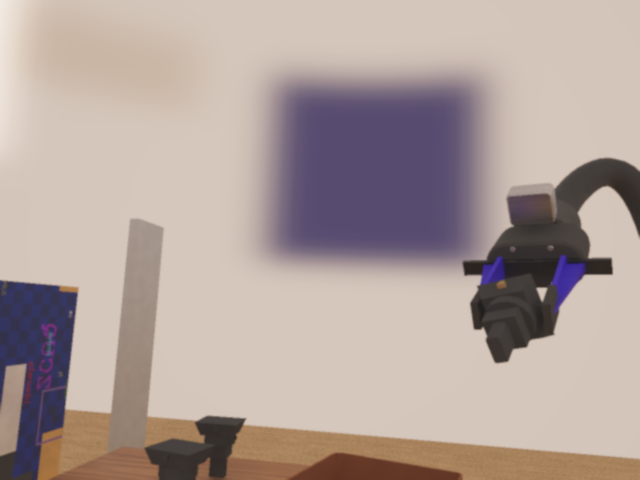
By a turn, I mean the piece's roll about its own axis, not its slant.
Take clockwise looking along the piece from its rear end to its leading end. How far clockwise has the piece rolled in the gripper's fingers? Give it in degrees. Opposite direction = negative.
14
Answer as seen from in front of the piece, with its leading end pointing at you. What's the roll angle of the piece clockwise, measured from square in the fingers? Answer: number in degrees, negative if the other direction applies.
-14
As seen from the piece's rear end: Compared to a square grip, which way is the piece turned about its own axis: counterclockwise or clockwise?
Clockwise
